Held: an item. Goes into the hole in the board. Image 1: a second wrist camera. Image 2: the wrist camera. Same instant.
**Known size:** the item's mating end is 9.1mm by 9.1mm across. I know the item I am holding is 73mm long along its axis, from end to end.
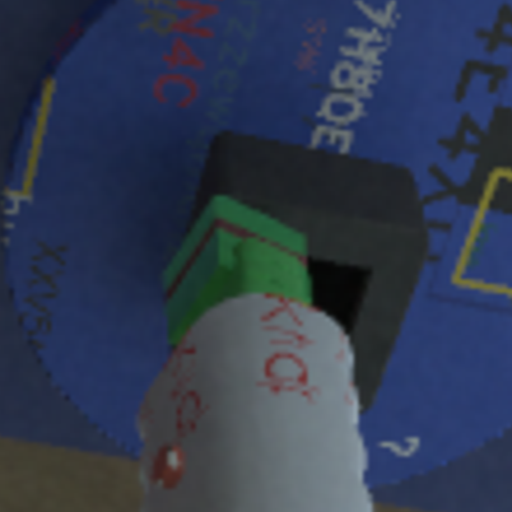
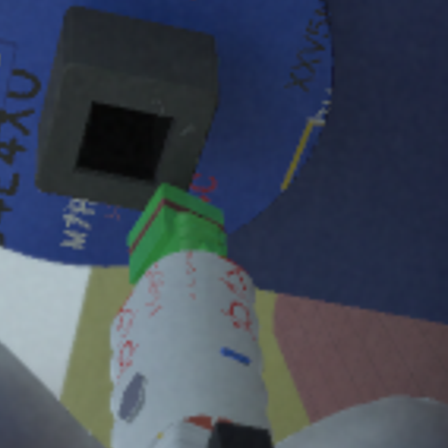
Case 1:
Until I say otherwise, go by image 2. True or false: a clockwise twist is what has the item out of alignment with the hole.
True
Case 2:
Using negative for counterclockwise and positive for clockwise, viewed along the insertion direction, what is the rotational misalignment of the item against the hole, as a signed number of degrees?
+15°
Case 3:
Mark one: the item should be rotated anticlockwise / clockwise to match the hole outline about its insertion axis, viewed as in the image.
anticlockwise
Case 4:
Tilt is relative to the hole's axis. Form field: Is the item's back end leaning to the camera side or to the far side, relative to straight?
The back end leans 5° to the camera side.
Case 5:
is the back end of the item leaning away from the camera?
no
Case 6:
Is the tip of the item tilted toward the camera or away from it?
away
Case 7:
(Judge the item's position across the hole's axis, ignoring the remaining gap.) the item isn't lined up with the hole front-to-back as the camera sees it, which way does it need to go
forward, toward the camera
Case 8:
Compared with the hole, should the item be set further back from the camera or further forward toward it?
Further forward
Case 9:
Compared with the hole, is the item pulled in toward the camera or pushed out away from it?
Pushed out
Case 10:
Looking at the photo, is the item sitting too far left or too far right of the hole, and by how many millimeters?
Too far right, 6 mm
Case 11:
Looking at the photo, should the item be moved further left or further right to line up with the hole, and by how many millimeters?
Further left, 6 mm
